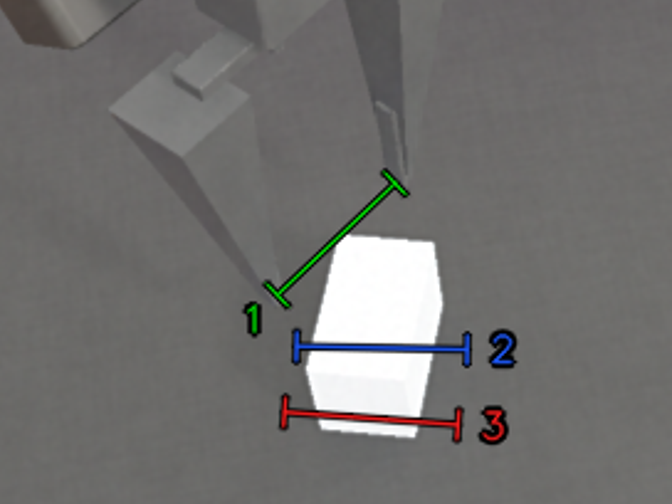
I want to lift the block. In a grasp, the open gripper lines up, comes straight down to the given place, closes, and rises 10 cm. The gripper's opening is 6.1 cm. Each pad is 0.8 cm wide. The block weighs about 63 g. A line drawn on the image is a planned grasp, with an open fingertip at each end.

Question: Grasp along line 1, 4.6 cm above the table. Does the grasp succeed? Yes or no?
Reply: No
